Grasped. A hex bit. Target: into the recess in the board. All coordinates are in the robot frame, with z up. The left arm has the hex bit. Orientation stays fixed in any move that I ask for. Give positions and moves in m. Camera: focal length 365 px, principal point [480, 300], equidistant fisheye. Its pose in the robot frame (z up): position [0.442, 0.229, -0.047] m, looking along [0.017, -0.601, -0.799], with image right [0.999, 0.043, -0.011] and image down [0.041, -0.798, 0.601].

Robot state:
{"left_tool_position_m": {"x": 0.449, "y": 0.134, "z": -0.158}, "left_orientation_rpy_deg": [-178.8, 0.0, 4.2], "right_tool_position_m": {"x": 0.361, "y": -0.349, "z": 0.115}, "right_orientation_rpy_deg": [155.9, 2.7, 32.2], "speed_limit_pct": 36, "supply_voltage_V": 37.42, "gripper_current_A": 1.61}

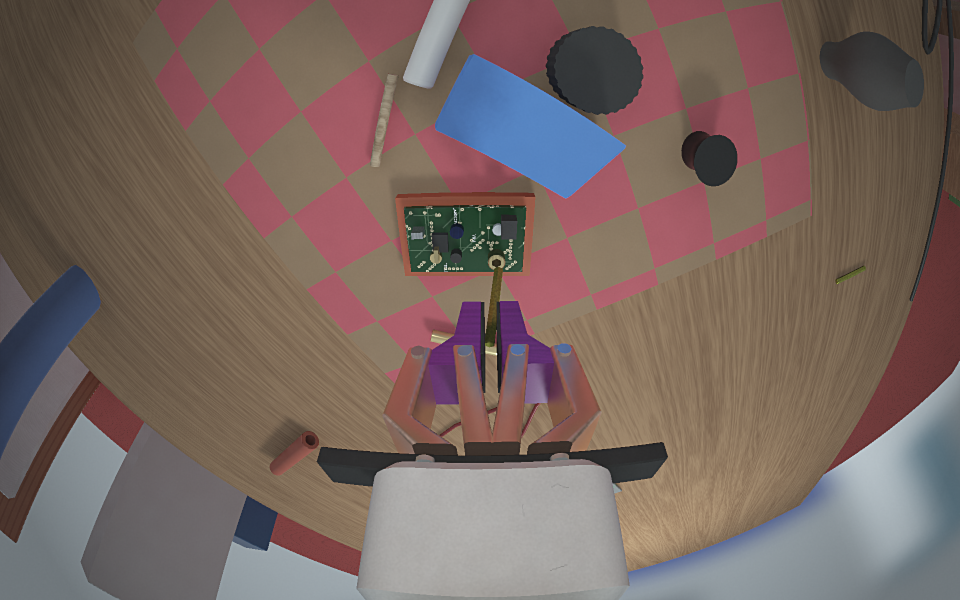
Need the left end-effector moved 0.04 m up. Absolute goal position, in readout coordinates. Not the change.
{"x": 0.449, "y": 0.134, "z": -0.118}
